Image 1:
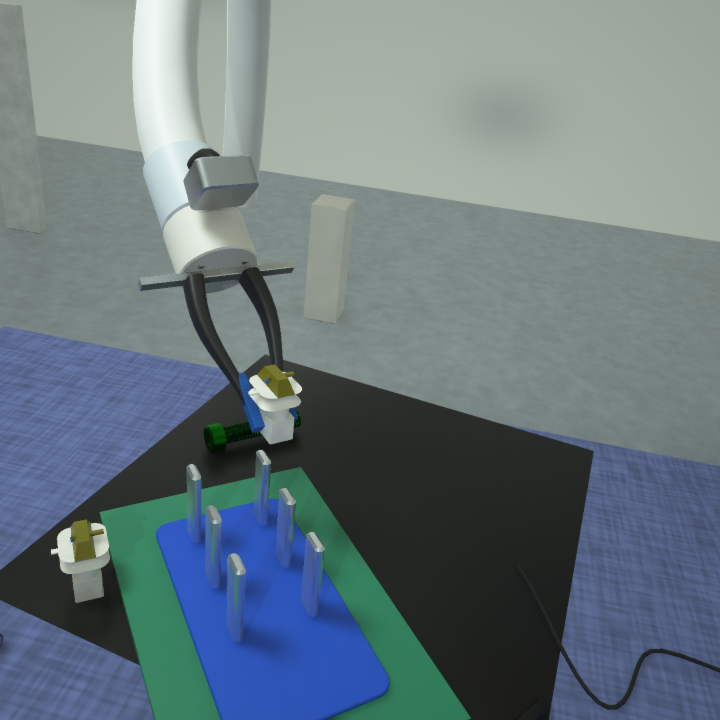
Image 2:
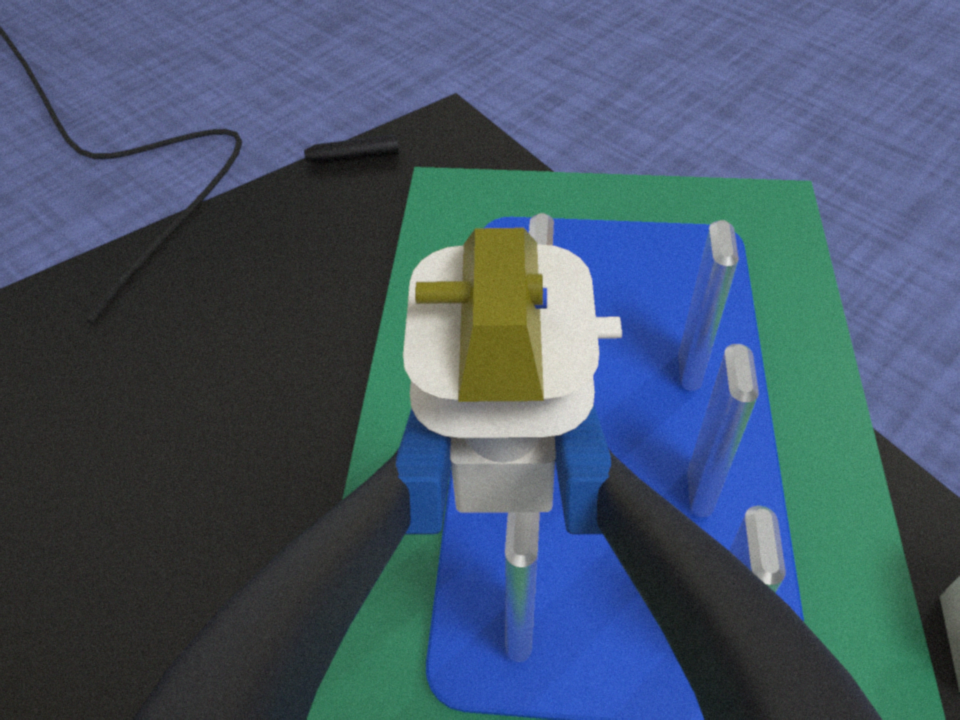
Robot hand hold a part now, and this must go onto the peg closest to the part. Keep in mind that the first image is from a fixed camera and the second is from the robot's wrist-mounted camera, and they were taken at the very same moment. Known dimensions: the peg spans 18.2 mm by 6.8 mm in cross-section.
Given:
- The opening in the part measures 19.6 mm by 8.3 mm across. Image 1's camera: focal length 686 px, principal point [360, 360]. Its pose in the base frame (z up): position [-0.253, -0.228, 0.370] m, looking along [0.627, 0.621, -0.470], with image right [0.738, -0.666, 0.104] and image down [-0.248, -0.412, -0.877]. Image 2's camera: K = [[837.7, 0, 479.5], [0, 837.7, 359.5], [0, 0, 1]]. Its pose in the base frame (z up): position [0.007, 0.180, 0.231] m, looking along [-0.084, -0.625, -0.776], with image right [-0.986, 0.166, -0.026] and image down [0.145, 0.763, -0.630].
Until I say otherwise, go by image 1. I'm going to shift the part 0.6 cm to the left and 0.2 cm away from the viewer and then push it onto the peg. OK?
Not yet. Turn the part 4° clockwise, as seen from its rear end. Then make that move, and guide it straight on.
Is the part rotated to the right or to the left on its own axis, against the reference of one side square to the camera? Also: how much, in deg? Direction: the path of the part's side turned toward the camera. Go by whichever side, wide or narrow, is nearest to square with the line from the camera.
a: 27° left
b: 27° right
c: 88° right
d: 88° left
b
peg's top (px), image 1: [263, 455]
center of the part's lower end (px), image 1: [272, 430]
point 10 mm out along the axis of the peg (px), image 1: [264, 444]
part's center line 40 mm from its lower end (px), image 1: [275, 381]
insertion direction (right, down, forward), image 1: [-0.10, 0.88, 0.47]
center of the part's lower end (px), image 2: [503, 446]
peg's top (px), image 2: [522, 523]
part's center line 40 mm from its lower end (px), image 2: [500, 307]
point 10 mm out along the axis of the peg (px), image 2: [523, 500]
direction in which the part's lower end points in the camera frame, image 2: [0.03, 0.63, 0.78]
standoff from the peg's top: 2.3 cm
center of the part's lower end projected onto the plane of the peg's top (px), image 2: [504, 505]
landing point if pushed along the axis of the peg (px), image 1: [271, 457]
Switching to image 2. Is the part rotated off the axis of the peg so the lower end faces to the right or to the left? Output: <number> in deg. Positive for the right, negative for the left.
0
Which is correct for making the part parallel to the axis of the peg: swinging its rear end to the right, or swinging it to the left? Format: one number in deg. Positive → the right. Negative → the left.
0
